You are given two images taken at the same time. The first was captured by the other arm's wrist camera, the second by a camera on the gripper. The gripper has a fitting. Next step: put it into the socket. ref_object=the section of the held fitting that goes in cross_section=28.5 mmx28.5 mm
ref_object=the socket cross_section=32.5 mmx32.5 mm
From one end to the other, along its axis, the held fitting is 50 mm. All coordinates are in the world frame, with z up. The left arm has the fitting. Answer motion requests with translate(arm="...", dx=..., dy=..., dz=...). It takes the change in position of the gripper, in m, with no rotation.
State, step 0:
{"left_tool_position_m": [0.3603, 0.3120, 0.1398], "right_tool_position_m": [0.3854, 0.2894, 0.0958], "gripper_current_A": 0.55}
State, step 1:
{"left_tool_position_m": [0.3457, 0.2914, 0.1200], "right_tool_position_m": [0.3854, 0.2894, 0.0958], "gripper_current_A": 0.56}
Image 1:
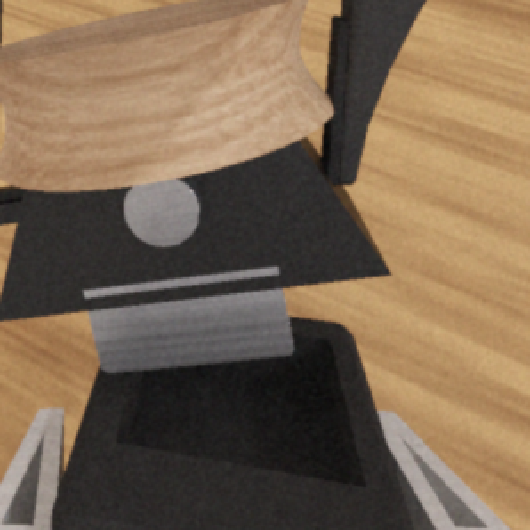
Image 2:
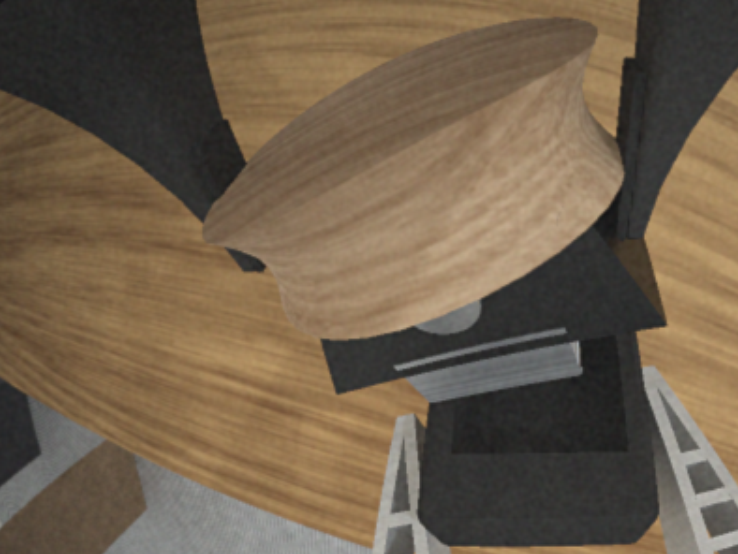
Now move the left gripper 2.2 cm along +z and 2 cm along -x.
translate(arm="left", dx=-0.0200, dy=0.0000, dz=0.0220)
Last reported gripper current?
0.56 A
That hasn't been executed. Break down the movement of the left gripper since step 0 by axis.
[-0.0146, -0.0206, -0.0198]
